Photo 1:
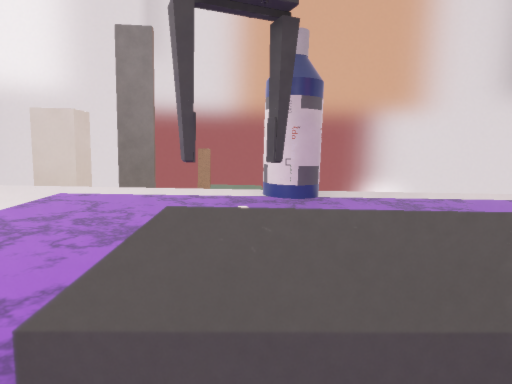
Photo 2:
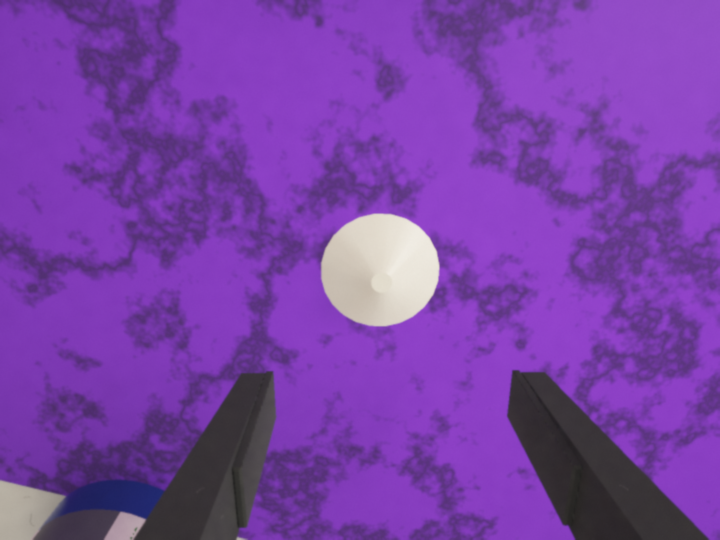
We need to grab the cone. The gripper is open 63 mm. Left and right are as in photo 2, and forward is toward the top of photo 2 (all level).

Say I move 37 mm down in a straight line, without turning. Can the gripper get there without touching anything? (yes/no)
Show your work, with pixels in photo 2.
Path of the gripper's tip: [392, 393] to [384, 333]
Height above the table: 43 mm to 6 mm
Nothing is in the way.
Answer: yes
